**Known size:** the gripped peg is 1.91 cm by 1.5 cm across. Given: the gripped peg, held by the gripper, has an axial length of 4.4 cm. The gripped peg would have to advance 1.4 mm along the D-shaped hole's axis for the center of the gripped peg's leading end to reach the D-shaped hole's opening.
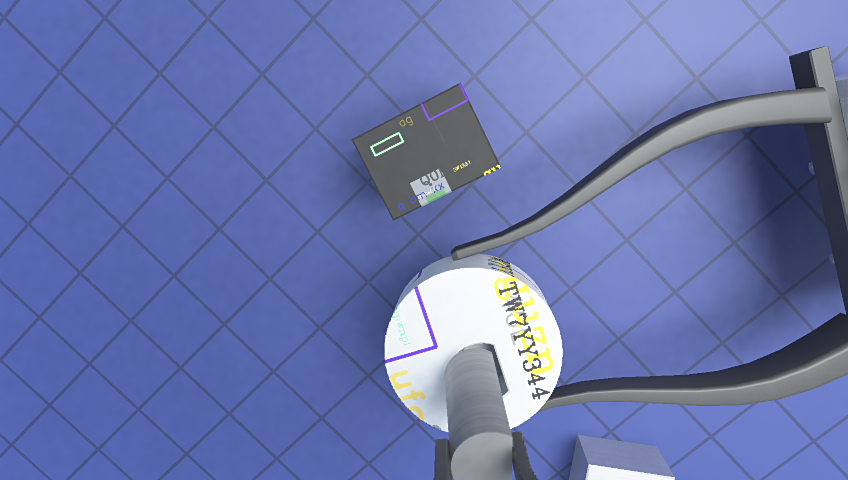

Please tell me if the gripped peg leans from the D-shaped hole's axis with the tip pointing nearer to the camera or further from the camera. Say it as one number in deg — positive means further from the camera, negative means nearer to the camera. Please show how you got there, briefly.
If it were straight, the gripped peg would be seen about 23° from end-on
It's seen about 30° from end-on
Its tail end leans 30 - 23 = 7° further from the camera, so its tip points nearer to the camera
So: -7
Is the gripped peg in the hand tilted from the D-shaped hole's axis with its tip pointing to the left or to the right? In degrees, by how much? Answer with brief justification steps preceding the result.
Tip at [474, 375]
30 mm back along its center line: [484, 432]
If it were straight, that would be at [476, 421]
The difference has a component of 7.2 px to the right
At about 3.77 px/mm, that's 7.2 / 3.77 = 1.9 mm
Its tail end leans asin(1.9 / 30) = 4° that way, so its tip points to the left
So: 4 degrees left
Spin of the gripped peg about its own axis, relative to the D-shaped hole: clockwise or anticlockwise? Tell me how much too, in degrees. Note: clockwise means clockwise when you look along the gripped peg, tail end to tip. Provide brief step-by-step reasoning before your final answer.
Across its tip, its midline runs from [450, 376] to [498, 374]
Matched to the D-shaped hole, that would run from [452, 382] to [497, 368]
So it's rolled about 17° clockwise
So: 17 degrees clockwise
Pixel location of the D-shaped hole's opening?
[483, 373]
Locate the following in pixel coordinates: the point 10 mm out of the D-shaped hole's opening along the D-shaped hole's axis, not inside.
[484, 387]
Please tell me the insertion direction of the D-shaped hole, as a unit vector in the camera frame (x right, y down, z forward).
[0.07, -0.18, 0.98]
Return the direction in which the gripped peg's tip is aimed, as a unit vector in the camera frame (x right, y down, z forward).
[0.00, -0.29, 0.96]
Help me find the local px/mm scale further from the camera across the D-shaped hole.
3.0
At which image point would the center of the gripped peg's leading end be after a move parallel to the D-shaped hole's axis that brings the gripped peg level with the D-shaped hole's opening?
[474, 373]
